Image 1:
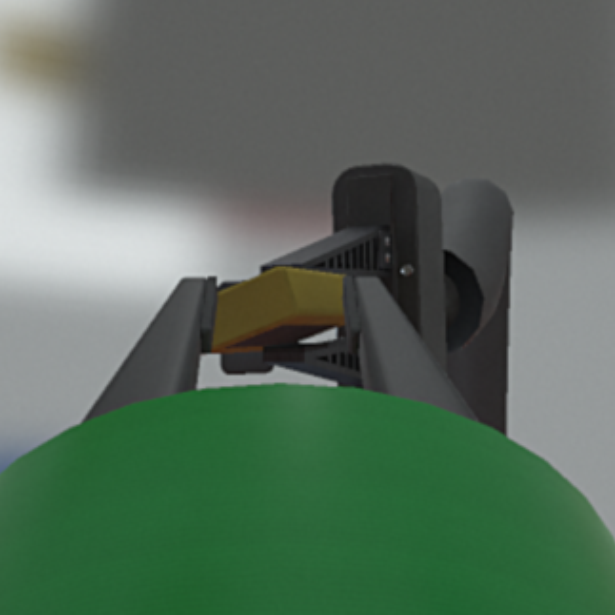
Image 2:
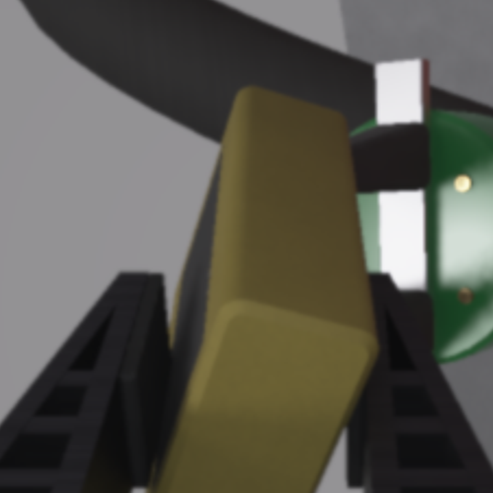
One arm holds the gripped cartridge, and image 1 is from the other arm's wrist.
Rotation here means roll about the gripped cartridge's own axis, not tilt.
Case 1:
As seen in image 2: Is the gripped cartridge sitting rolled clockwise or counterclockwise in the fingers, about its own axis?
Clockwise

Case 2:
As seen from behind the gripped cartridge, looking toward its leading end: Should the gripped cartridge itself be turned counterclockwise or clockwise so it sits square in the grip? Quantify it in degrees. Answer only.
Counterclockwise, 19 deg
